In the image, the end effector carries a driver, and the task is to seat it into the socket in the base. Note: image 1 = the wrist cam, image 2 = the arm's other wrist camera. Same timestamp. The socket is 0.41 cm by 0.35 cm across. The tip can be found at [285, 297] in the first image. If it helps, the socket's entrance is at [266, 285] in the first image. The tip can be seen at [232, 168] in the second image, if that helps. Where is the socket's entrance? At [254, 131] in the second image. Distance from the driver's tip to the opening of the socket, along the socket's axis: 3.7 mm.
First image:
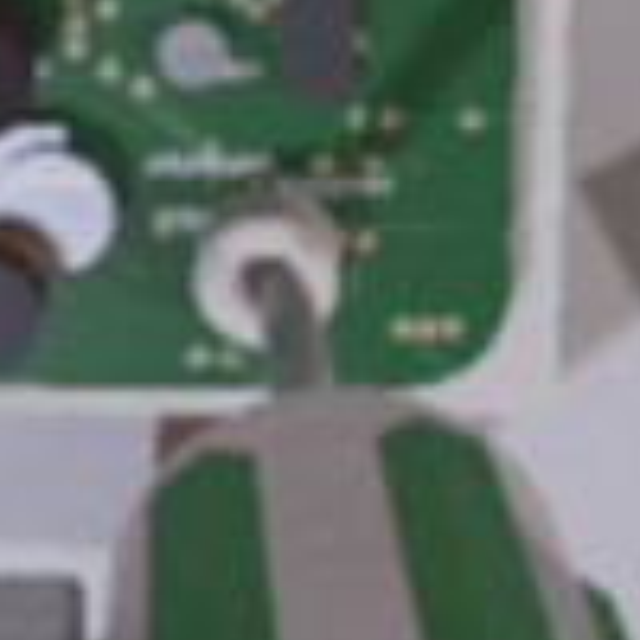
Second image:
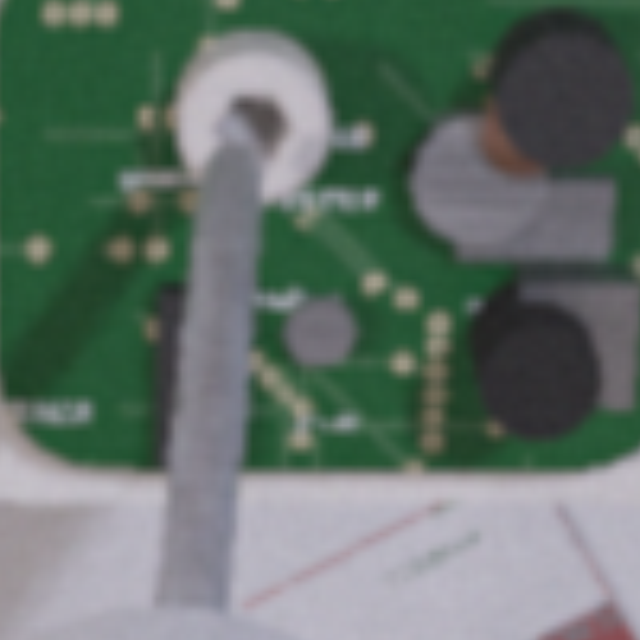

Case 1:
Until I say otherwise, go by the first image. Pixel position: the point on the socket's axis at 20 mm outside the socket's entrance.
[255, 441]
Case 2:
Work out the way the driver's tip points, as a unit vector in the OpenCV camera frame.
[-0.07, -0.33, 0.94]
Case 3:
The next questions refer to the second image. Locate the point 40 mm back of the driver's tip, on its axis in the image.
[192, 597]
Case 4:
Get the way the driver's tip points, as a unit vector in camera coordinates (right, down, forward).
[0.07, -0.64, 0.77]
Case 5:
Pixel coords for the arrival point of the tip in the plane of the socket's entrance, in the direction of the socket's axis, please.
[231, 147]
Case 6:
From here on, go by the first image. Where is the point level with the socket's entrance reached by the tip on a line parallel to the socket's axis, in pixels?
[287, 271]
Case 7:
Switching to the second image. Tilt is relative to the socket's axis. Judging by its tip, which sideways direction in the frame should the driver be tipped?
Left
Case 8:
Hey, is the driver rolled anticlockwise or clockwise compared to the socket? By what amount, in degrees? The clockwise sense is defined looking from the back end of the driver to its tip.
0 degrees
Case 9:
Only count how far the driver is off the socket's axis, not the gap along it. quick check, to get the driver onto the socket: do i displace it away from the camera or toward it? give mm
toward the camera, 1 mm
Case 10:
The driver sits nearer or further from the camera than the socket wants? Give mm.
Further, 1 mm.
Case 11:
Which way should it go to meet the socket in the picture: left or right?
Right
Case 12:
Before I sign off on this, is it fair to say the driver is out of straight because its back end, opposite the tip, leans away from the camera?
Yes
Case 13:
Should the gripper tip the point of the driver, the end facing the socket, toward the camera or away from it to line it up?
Away from it
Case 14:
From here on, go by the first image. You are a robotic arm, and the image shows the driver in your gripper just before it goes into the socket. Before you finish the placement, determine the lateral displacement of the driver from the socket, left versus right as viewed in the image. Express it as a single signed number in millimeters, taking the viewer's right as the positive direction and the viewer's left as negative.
+1 mm
